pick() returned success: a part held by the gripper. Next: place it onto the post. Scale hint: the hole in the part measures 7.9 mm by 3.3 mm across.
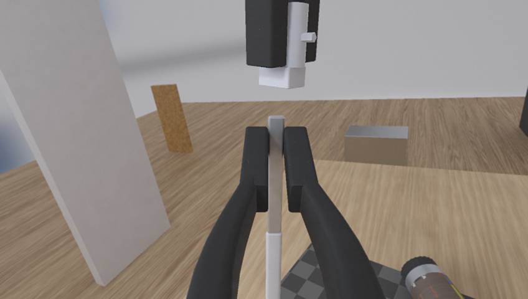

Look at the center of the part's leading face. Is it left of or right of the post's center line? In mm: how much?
right, 2.0 mm
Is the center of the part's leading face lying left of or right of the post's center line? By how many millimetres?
right, 2.0 mm
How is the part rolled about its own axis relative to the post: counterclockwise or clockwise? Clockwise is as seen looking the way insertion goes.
clockwise
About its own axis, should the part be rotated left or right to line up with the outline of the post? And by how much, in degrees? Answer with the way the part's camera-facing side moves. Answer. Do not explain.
right, 41.9 degrees
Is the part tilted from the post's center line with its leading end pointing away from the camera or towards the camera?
towards
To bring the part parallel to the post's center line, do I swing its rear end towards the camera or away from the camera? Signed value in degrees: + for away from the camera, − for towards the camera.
-4.3
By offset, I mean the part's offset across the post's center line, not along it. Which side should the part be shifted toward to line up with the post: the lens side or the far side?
the lens side
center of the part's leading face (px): [281, 85]
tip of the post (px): [276, 116]
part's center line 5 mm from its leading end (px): [282, 74]
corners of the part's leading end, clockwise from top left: [258, 85], [275, 83], [305, 86], [288, 89]
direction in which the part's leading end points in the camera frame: [-0.02, 0.94, 0.33]
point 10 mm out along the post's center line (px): [276, 93]
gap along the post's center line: 12.4 mm
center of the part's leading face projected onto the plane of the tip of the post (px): [280, 113]
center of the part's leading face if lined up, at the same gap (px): [276, 87]
